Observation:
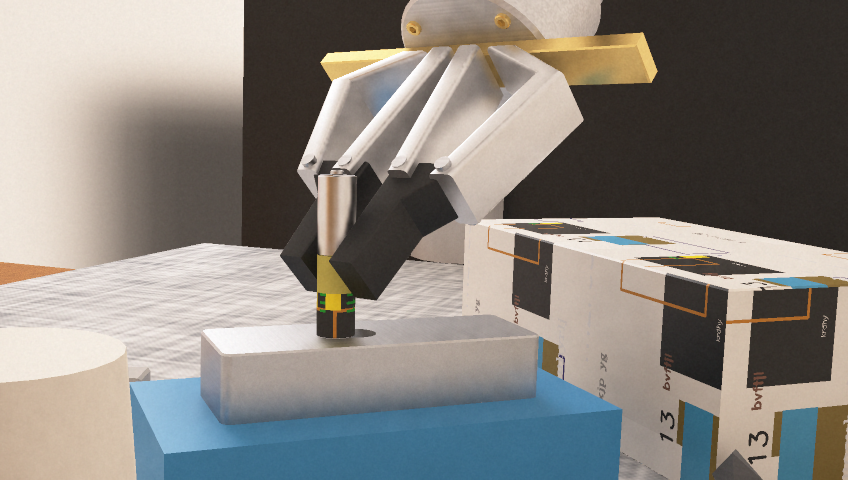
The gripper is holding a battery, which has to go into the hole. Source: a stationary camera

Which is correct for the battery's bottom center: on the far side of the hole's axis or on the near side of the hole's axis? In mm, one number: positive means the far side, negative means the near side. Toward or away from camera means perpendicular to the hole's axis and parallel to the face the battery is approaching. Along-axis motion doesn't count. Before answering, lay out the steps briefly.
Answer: Bottom at (335, 335), hole at (356, 333)
Gap along the axis ≈ 0.4 mm
Pushed straight in, it lands at (335, 336)
Its miss has a component of 4.2 px to the near side
Scale that way ≈ 0.79 px/mm
Offset = 4.2 / 0.79 = 5.3 mm
Final answer: -5.3

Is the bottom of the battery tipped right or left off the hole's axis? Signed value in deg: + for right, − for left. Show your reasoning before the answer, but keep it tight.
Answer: Bottom at (335, 335)
30 mm back along its center line: (336, 226)
If it were straight, that would be at (338, 227)
The difference has a component of 1.2 px left
At about 3.7 px/mm, that's 1.2 / 3.7 = 0.3 mm
Its tail end leans asin(0.3 / 30) = 1° that way, so its bottom points right
Final answer: 1

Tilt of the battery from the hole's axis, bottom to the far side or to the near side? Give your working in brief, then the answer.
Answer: If it were straight, the battery would be seen about 77° from end-on
It's seen about 80° from end-on
Its tail end leans 80 - 77 = 3° to the far side, so its bottom points to the near side
Final answer: near side

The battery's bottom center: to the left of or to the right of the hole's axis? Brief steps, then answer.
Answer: Bottom at (335, 335), hole at (356, 333)
Gap along the axis ≈ 0.4 mm
Pushed straight in, it lands at (335, 336)
Its miss has a component of 20.5 px left
Scale that way ≈ 3.62 px/mm
Offset = 20.5 / 3.62 = 5.7 mm
Final answer: left
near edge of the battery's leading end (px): (335, 339)
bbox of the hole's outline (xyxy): [336, 328, 376, 337]
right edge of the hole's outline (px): (376, 333)
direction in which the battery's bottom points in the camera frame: [-0.02, 1.00, 0.08]
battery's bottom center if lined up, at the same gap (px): (356, 331)
